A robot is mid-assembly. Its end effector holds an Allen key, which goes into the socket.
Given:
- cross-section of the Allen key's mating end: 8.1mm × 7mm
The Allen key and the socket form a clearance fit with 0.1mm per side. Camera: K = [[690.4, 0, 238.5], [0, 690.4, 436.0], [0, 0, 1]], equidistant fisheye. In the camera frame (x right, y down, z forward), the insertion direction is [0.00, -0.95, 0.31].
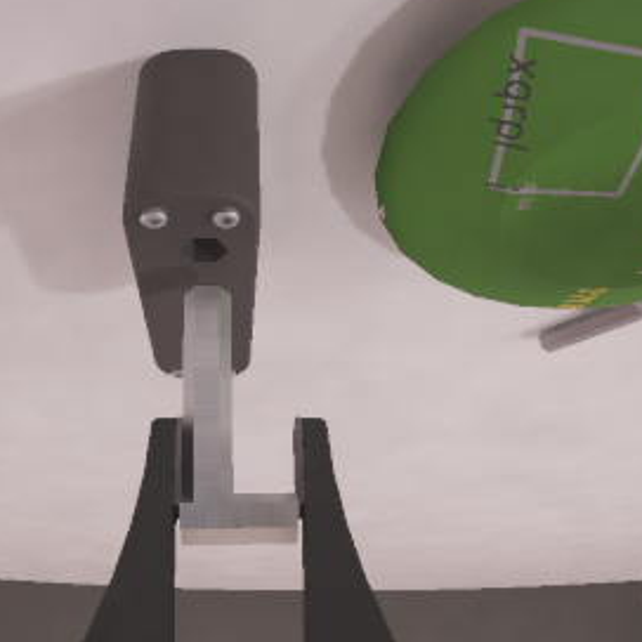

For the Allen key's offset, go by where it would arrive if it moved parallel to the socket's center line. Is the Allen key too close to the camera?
No.

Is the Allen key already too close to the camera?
No

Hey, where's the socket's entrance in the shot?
(204, 250)

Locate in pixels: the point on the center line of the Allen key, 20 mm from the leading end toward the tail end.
(207, 400)

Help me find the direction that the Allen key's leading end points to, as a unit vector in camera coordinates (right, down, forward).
[-0.02, -0.96, 0.29]

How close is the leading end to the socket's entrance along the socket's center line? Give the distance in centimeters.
0.45 cm

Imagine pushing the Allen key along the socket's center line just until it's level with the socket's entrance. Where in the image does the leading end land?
(208, 270)

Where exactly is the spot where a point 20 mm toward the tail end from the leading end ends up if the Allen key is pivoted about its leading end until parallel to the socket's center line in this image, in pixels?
(205, 400)
